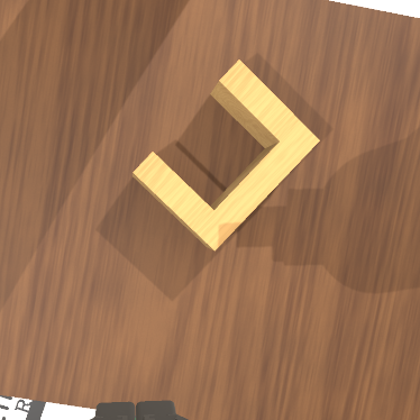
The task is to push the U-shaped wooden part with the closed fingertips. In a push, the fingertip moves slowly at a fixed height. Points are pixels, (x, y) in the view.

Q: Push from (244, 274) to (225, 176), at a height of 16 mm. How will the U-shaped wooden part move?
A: It slides, and turns clockwise by about 35° (seen from above).
